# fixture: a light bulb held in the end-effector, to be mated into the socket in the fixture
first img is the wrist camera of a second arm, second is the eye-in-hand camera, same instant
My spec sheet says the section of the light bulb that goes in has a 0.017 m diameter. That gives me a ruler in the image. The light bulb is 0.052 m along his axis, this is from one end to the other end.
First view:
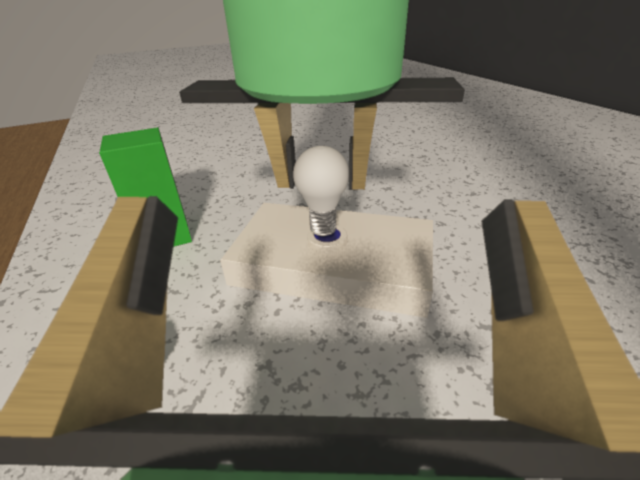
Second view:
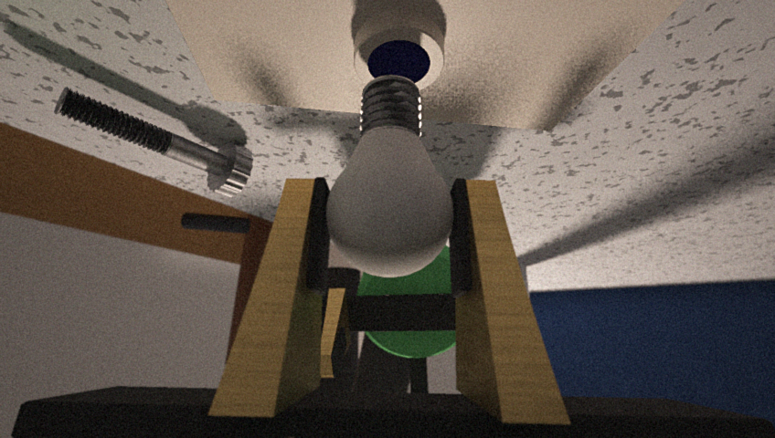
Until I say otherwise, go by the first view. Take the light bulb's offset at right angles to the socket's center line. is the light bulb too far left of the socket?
yes

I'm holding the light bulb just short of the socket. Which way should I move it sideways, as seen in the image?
Right.

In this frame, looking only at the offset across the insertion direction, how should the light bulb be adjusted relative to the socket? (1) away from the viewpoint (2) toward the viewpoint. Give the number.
1
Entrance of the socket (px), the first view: (327, 234)
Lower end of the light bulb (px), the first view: (323, 228)
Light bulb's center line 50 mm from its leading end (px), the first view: (320, 151)
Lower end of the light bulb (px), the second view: (390, 94)
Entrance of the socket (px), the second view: (398, 65)
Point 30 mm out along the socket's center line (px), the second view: (398, 159)
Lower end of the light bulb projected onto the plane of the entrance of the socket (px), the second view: (391, 74)
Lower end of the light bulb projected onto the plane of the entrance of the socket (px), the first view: (323, 237)
